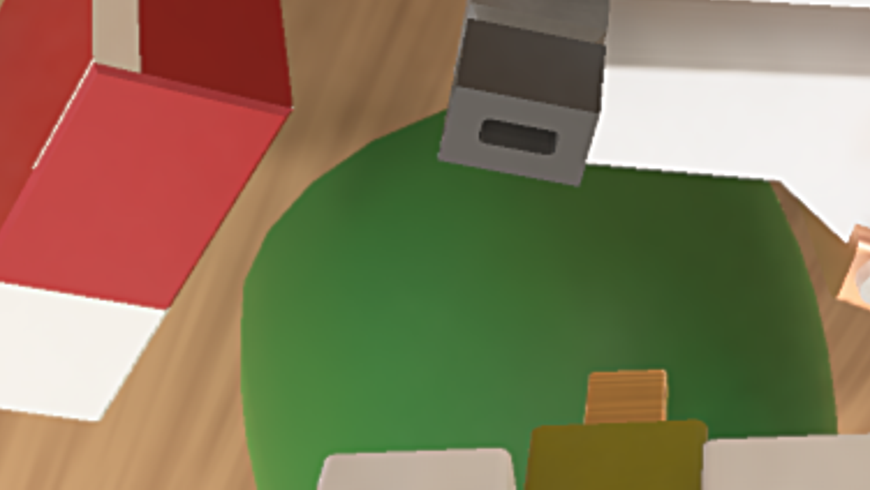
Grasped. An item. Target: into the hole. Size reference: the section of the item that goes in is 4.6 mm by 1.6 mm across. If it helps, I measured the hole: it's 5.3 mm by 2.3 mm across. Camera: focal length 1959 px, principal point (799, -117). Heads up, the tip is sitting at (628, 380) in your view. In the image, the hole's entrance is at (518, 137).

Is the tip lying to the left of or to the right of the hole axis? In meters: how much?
right, 0.008 m

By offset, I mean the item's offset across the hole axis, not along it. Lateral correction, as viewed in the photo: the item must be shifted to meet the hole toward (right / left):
Left

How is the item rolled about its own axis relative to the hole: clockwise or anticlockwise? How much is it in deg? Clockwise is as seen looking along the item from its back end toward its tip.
anticlockwise, 18°

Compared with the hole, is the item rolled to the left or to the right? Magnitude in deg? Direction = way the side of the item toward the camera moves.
left, 18°

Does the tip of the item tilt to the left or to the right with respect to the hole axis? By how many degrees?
right, 1°

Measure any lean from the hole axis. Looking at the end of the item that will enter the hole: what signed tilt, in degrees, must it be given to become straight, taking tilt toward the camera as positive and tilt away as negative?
4°

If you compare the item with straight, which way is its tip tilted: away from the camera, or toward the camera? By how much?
Away from the camera, 4 degrees
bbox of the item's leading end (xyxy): [588, 369, 668, 392]

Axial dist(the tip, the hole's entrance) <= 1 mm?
no
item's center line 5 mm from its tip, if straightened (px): (625, 448)
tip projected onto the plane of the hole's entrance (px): (641, 141)
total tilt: 4°
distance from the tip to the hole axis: 0.008 m
